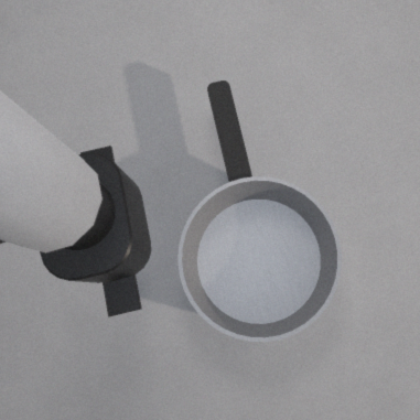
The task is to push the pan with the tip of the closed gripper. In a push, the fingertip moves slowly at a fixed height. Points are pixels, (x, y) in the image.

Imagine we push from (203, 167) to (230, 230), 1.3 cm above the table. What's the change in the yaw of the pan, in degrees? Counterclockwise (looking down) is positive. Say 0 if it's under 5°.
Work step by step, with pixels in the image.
In the image, it goes mostly down.
The center of mass is at (257, 251).
The push's line passes left of the center of mass.
Pushing down, left of the center of mass, turns it counterclockwise.
Answer: 7
